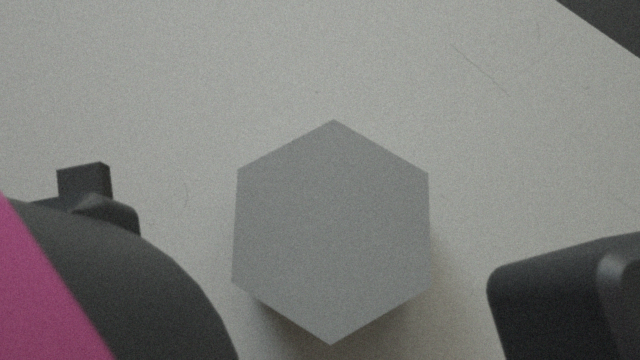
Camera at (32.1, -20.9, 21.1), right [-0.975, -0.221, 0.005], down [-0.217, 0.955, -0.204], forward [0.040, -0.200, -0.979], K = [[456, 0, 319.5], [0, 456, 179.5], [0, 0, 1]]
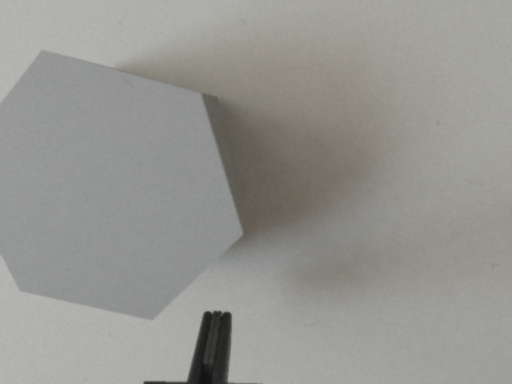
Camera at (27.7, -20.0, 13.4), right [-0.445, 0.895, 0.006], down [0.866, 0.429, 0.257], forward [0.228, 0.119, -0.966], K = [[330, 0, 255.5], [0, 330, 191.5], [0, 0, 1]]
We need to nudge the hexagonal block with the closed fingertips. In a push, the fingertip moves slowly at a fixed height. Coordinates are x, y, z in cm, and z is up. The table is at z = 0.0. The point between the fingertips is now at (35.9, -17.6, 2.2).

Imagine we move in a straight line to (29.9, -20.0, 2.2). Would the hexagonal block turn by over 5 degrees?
Yes.

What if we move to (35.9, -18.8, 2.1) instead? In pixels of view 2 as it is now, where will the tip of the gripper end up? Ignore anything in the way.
(188, 314)

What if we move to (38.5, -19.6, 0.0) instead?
(158, 322)
